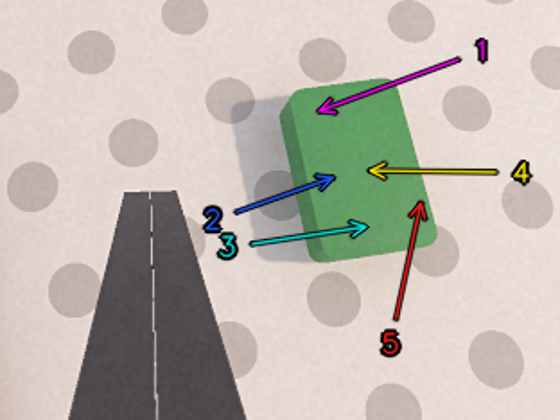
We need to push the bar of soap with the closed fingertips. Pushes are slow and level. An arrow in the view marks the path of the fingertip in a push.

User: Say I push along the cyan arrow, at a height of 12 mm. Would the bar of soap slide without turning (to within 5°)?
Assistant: No.

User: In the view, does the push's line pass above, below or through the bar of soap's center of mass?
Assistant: Below it

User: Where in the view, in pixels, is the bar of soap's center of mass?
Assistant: (352, 170)

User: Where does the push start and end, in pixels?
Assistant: From (251, 243) to (365, 226)
